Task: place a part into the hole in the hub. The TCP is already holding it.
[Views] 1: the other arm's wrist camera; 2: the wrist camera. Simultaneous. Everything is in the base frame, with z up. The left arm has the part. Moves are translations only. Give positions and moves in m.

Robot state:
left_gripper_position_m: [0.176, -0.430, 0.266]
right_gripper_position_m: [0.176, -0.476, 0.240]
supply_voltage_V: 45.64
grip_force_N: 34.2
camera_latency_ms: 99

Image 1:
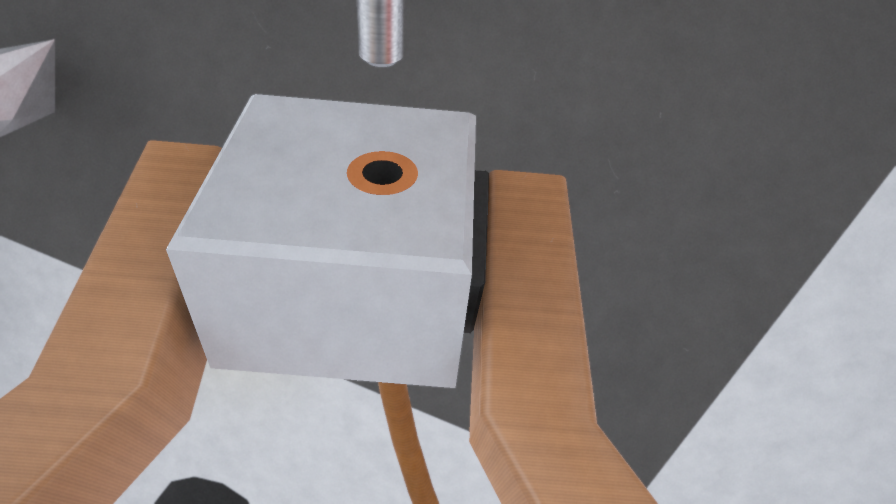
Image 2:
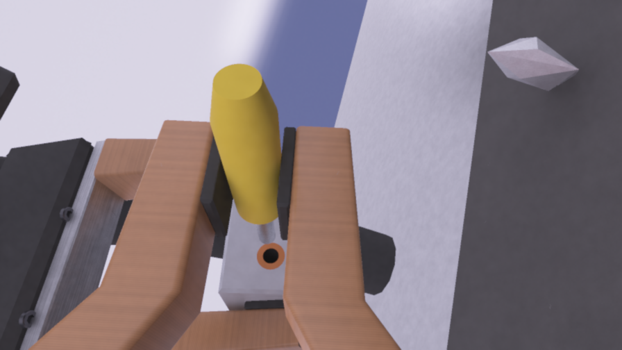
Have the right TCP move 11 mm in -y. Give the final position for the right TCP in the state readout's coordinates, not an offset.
[0.176, -0.487, 0.240]

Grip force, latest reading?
34.2 N
